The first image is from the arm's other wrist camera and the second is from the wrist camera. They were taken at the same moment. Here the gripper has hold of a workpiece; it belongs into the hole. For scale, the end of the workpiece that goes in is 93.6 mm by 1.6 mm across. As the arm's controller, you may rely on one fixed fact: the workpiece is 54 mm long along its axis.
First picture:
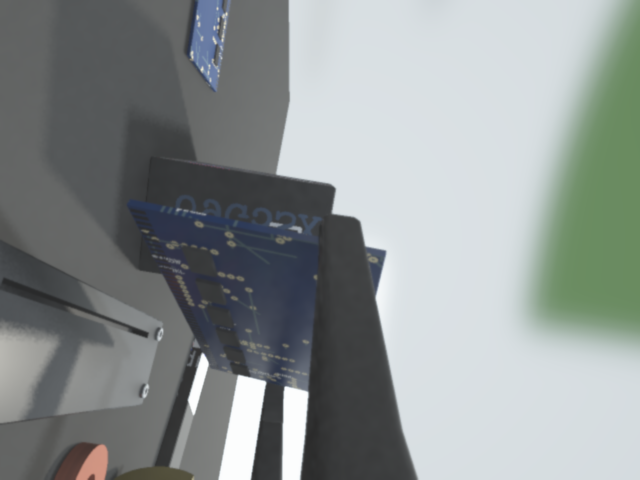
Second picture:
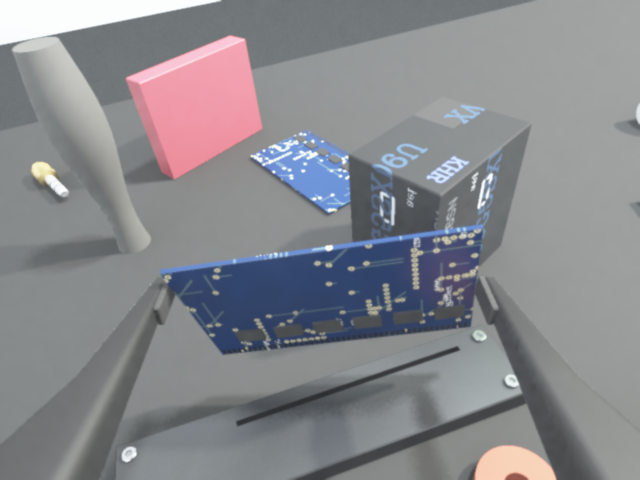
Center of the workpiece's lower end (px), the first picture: (181,308)
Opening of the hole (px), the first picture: (100,318)
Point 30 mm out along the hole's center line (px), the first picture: (204,334)
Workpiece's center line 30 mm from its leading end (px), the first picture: (280,330)
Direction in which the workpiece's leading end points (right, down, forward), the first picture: [-0.97, -0.19, 0.13]
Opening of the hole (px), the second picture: (352,384)
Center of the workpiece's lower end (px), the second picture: (342,339)
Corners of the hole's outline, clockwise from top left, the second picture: (240,419), (454,347), (456,351), (241,425)
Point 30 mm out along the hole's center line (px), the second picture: (349,339)
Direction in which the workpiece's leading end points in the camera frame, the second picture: [0.19, 0.64, 0.74]
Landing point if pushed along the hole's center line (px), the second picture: (345,371)
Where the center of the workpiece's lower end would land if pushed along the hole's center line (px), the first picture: (106,296)
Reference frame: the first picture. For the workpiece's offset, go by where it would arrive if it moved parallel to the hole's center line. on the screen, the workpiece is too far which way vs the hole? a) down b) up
b
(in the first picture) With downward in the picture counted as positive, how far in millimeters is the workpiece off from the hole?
-6 mm
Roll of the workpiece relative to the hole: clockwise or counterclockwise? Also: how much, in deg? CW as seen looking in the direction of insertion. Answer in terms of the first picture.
Clockwise, 17°
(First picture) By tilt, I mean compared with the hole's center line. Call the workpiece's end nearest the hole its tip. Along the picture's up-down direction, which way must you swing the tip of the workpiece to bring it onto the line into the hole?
Downward
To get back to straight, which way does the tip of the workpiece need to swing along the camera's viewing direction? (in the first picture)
Toward the camera
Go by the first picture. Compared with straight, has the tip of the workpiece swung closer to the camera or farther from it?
farther
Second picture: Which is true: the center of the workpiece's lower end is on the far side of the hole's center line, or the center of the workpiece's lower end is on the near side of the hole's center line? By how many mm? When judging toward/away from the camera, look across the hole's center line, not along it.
Far side, 6 mm
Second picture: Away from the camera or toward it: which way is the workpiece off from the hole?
away
